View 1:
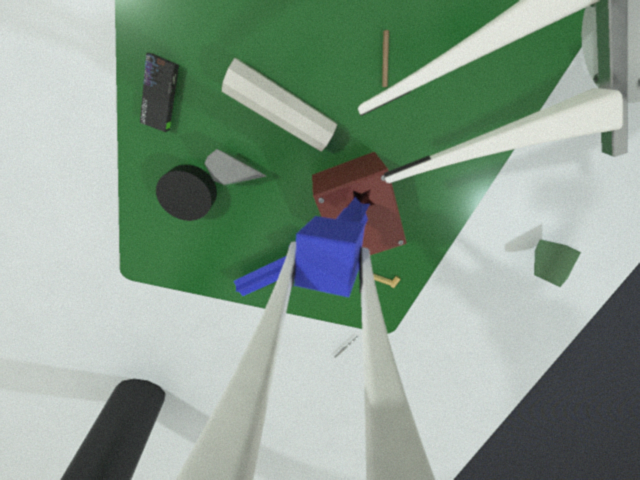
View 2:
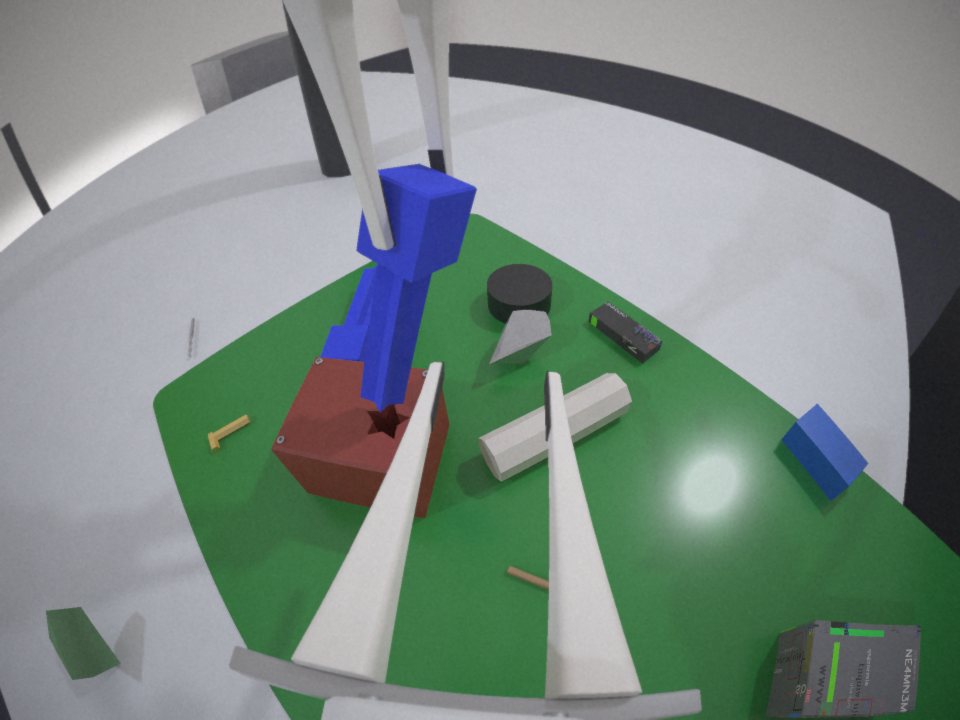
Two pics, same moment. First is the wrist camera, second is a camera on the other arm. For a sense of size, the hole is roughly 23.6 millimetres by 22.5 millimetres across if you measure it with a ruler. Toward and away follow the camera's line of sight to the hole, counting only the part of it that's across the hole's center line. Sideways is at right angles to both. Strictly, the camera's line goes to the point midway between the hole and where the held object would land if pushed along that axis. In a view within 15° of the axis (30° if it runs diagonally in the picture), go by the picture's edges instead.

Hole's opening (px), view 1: (361, 201)
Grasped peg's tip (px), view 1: (357, 210)
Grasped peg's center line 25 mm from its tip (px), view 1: (352, 218)
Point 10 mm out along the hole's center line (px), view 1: (363, 206)
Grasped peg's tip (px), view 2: (382, 395)
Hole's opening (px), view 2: (386, 419)
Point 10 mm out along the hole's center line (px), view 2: (381, 408)
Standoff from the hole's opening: 13 mm
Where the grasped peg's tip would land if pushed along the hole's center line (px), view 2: (388, 411)
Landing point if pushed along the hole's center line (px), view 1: (355, 203)
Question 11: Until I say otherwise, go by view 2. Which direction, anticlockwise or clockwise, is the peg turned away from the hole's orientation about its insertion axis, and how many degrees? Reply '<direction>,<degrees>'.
clockwise,23
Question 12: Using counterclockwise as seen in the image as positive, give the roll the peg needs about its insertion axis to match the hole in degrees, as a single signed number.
23
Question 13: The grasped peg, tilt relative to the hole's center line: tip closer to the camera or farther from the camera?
Closer
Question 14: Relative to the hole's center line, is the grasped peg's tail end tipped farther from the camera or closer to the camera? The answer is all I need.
Farther
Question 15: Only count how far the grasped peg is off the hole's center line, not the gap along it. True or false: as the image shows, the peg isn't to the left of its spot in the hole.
True
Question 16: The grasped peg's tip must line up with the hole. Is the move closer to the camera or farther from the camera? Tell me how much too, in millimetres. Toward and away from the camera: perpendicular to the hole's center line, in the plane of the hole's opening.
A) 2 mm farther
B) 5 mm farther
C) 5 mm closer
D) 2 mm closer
C
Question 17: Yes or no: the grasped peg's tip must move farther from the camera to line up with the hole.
No
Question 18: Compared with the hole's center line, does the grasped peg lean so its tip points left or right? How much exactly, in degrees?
21° left
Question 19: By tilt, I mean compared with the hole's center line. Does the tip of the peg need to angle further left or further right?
Further right
